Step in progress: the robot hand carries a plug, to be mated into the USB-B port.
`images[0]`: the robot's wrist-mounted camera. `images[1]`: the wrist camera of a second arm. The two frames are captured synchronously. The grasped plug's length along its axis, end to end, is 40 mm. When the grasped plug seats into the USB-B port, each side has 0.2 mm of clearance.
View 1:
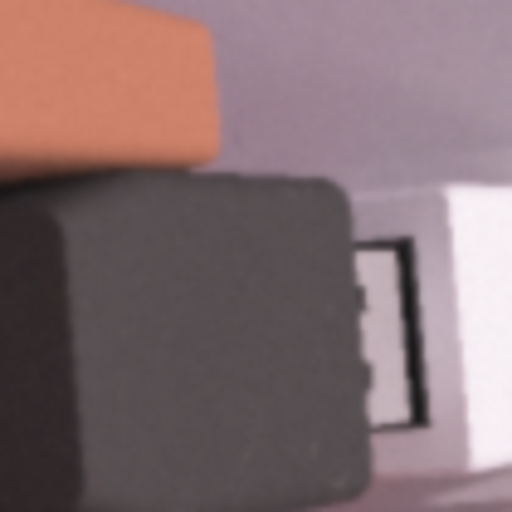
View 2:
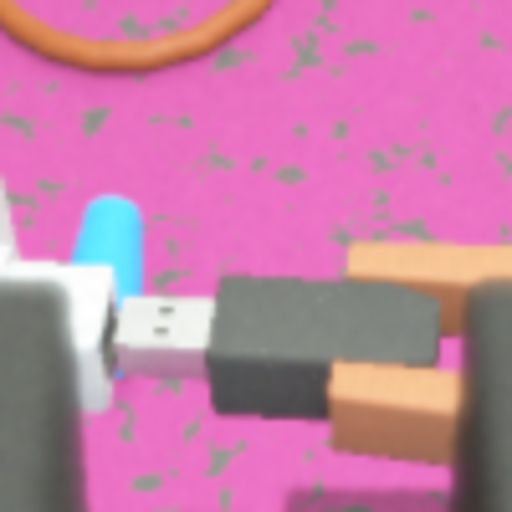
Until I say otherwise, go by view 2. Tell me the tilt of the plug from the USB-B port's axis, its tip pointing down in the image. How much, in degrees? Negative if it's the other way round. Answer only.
0

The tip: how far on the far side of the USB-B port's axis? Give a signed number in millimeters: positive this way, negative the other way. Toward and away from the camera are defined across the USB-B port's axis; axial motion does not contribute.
-0.1

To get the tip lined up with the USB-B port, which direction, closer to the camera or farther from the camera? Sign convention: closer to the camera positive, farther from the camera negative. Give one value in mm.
-0.1

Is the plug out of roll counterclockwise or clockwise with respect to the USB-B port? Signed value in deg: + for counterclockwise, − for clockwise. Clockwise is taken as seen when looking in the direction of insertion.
0
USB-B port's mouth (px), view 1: (340,339)
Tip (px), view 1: (332,341)
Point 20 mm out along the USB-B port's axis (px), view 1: (178,353)
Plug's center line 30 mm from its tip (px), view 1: (66,361)
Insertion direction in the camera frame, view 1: [0.40, -0.03, 0.92]
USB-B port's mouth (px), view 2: (109,340)
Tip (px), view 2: (121,339)
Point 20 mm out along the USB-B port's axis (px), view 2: (267,347)
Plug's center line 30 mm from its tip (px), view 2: (359,352)
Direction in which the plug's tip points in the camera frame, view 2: [-0.99, -0.07, 0.12]
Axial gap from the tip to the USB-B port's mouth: 1.5 mm
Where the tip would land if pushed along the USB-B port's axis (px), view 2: (109,339)
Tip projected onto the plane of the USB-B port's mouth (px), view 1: (343,340)
